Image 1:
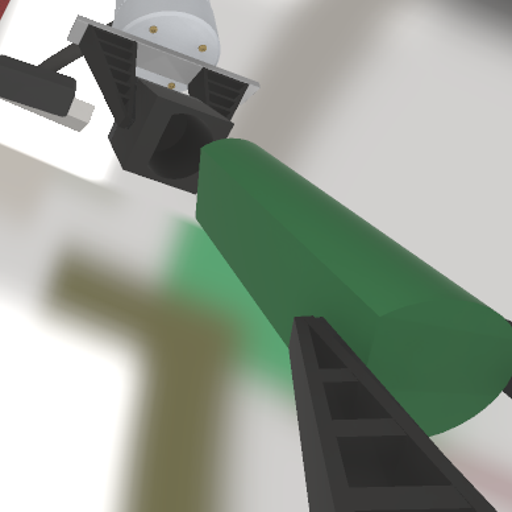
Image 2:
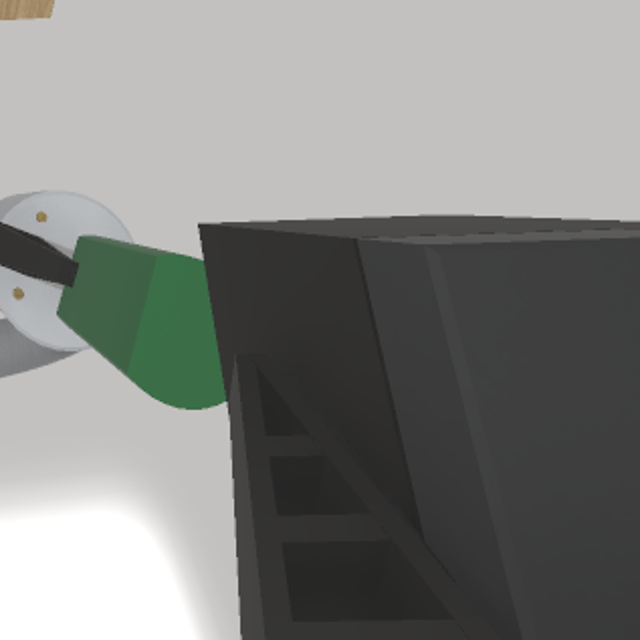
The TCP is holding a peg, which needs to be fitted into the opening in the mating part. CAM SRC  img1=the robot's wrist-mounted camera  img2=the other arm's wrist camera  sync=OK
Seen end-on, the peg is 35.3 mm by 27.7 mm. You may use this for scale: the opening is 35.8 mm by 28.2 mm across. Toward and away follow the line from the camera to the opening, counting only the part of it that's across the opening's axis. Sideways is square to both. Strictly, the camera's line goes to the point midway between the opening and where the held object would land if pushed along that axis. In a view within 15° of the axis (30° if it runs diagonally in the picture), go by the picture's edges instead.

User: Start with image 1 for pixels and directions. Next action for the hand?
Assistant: Roll the peg 23° clockwise, as seen from its tail end. Move the peg 2 mm right and 8 mm down in the image. Then push it straight in.
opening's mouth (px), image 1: (177, 147)
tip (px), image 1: (225, 182)
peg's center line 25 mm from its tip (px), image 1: (262, 220)
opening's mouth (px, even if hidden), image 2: (349, 352)
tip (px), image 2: (182, 329)
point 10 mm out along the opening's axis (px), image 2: (310, 339)
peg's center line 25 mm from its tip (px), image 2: (145, 311)
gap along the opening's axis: 55 mm
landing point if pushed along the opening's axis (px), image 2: (331, 401)
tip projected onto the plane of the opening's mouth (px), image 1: (175, 132)
